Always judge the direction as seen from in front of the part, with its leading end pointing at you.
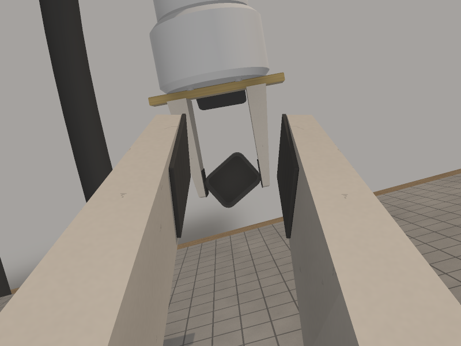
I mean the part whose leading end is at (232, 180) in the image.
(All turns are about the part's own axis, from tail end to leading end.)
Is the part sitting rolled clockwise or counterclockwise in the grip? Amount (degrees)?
32° counterclockwise

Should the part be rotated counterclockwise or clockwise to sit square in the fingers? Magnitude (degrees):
32° clockwise

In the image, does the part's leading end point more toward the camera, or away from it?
Toward
